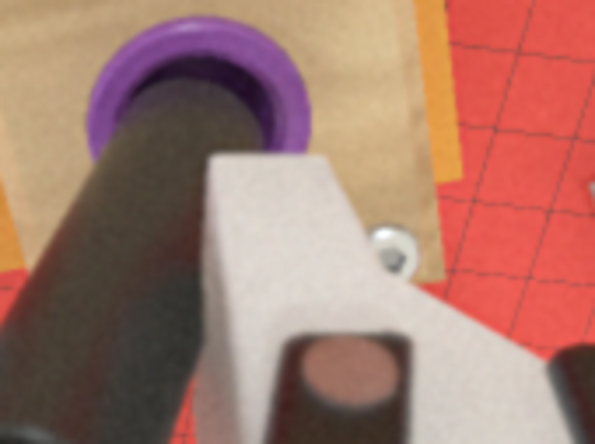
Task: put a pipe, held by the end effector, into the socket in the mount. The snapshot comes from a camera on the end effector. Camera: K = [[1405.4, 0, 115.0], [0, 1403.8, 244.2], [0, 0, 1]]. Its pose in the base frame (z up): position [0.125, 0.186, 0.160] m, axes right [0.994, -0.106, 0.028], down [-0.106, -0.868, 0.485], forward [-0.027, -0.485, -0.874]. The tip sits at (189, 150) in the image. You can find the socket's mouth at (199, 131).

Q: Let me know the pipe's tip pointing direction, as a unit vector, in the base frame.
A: [0.26, -0.04, -0.97]
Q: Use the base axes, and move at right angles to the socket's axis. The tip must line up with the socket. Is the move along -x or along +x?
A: +x
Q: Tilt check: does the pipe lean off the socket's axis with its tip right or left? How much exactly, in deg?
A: Right, 15°
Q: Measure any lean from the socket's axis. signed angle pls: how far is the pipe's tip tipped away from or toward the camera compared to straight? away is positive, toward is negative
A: +3°
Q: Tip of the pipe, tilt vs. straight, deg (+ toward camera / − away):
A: -3°
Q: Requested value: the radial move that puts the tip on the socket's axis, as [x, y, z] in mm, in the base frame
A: [1.1, 0.3, 0.0]
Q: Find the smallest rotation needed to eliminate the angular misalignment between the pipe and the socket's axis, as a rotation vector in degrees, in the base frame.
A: [2, 15, 0]
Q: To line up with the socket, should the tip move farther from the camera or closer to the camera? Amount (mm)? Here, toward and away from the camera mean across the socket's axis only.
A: Closer, 0.3 mm
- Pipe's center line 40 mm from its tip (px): (62, 429)
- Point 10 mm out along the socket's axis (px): (210, 184)
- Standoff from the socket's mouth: 2.6 mm
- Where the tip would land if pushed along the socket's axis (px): (187, 136)
